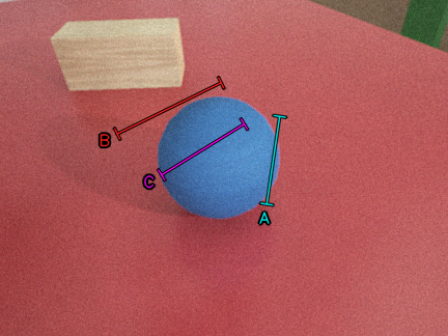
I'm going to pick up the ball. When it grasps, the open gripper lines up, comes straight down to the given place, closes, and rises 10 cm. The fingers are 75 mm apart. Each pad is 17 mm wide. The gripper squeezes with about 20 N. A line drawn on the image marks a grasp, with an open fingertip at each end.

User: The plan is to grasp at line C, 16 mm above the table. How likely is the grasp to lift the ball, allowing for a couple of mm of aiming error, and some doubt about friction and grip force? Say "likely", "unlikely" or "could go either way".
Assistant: unlikely
